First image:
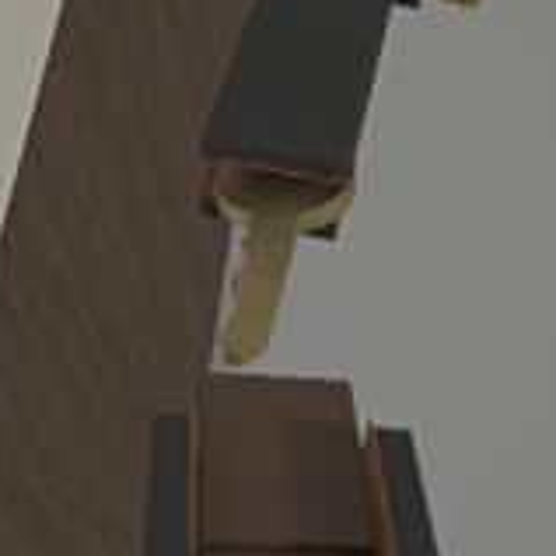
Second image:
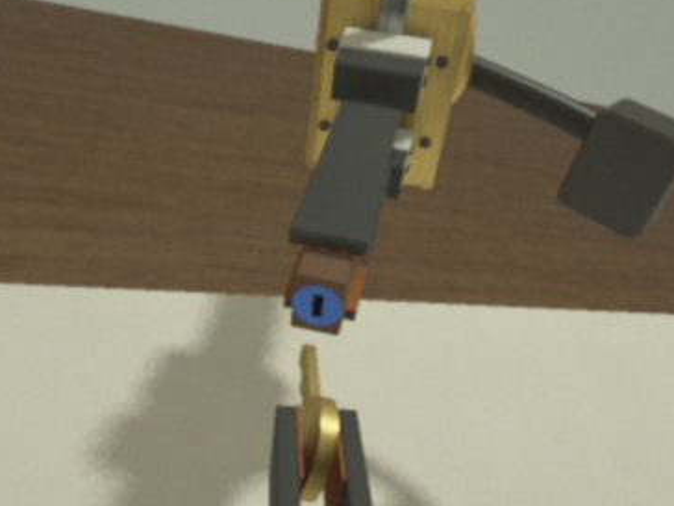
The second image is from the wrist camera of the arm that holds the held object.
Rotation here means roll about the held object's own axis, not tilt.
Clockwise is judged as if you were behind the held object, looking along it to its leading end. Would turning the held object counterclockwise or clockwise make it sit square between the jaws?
counterclockwise

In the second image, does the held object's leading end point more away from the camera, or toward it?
away

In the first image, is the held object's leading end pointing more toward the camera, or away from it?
toward
